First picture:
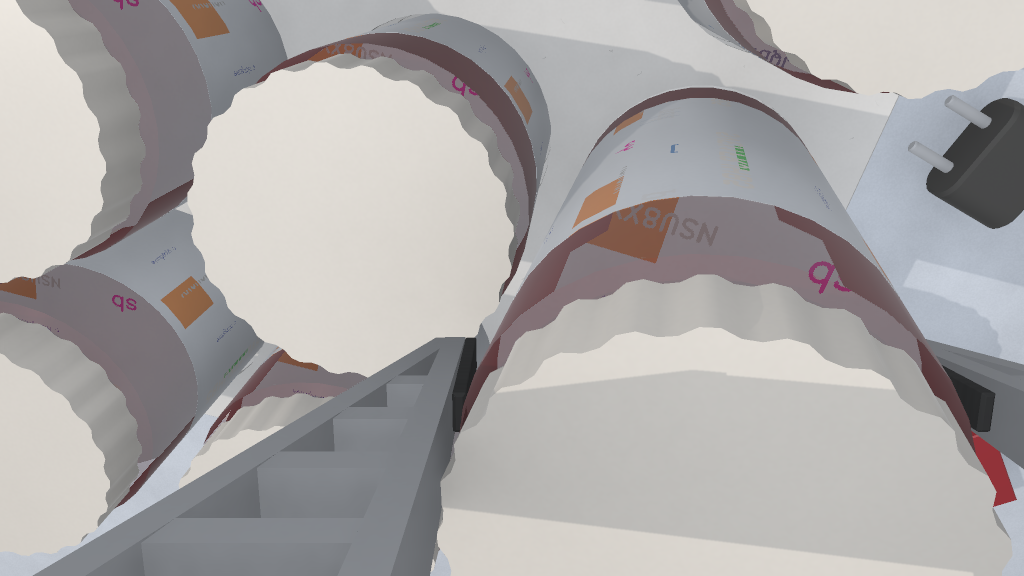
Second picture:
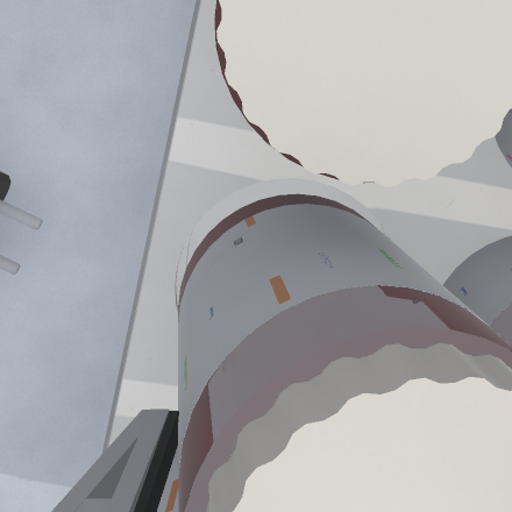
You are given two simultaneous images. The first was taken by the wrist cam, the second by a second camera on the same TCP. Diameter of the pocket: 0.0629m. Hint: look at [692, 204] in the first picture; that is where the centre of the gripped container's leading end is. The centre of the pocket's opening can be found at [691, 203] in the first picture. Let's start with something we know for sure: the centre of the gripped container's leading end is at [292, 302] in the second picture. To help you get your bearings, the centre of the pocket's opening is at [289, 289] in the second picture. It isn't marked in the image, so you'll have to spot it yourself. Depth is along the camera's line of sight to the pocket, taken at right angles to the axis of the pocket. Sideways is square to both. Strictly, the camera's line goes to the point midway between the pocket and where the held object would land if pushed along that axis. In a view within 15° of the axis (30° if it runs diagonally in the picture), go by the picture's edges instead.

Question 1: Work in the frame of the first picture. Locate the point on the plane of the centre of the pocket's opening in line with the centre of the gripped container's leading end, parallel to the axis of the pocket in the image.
[689, 196]

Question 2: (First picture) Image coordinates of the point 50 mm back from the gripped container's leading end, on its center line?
[693, 279]

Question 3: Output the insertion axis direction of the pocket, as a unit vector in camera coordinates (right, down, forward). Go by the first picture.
[0.10, -0.41, 0.91]

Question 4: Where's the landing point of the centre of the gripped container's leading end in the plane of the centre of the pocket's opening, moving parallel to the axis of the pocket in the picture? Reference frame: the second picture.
[292, 295]

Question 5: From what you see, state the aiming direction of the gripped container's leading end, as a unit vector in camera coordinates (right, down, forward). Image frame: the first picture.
[0.22, -0.41, 0.89]

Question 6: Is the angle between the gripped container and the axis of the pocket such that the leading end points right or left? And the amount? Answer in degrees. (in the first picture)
right, 6.5°

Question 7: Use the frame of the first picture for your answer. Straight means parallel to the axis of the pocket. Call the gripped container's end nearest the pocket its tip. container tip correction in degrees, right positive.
-6.5

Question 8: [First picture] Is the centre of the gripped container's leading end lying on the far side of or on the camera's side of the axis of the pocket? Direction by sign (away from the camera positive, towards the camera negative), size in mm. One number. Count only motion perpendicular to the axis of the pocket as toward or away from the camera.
-2.1

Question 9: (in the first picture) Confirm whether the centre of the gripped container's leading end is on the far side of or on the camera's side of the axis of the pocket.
camera's side

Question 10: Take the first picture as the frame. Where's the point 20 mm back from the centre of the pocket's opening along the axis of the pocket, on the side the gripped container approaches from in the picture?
[702, 228]

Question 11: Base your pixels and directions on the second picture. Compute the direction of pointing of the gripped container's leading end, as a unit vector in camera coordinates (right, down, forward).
[-0.22, -0.14, 0.97]

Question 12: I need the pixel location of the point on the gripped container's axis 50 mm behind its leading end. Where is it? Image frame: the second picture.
[323, 370]

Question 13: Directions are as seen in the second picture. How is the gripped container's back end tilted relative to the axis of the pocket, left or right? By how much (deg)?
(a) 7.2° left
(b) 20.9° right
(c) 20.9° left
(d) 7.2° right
d

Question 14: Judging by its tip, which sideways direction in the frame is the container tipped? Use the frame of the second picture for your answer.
Left
